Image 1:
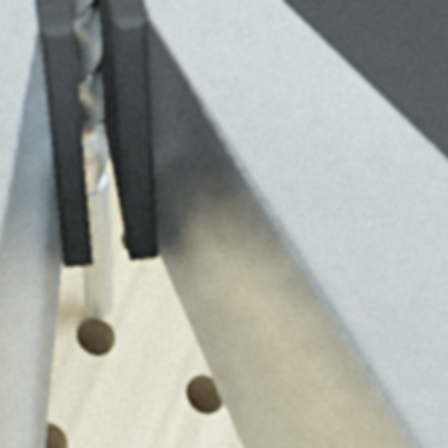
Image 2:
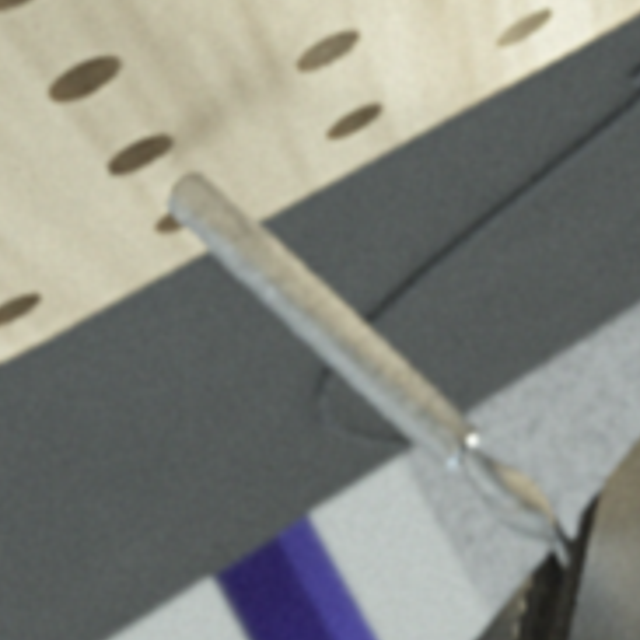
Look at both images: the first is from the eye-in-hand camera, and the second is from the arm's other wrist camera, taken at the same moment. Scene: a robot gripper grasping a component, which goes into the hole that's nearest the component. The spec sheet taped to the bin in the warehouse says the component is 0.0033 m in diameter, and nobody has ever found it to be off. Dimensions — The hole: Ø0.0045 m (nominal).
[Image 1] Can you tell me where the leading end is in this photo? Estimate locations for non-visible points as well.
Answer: (99, 306)

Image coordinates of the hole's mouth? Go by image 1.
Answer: (96, 336)

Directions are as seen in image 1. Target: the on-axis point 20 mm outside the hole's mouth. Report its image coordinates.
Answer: (149, 260)

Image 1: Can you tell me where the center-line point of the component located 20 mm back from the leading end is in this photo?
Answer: (94, 209)

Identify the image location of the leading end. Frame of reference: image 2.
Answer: (182, 188)

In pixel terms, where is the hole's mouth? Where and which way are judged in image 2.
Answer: (139, 155)

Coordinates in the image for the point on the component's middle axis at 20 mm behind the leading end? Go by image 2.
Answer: (406, 398)

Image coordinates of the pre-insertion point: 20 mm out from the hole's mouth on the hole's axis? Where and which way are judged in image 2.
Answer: (293, 430)

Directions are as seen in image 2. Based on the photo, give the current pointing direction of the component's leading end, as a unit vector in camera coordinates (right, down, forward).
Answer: [-0.72, -0.68, 0.11]

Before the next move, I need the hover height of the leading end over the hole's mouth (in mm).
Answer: 2.3

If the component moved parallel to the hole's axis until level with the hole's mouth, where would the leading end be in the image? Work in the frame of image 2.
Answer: (164, 157)

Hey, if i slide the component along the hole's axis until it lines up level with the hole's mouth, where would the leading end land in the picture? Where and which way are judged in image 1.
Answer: (93, 314)

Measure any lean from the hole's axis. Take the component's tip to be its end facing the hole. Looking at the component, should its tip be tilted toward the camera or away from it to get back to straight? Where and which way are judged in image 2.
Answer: toward

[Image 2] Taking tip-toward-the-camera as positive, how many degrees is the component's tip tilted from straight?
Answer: -3 degrees

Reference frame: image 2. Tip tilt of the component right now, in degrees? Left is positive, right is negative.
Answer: +17°

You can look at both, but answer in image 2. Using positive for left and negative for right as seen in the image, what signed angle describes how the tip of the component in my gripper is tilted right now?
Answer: 17°

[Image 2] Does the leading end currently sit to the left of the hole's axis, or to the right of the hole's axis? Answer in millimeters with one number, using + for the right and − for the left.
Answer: 1.3

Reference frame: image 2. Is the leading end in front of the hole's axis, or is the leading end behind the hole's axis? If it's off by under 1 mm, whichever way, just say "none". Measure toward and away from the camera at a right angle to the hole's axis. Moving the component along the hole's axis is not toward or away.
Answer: behind

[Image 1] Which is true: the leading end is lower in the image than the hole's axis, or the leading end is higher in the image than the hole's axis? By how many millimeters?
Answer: 2.6 mm higher

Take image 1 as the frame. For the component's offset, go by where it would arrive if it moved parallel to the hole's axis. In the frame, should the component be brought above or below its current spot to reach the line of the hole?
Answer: Below
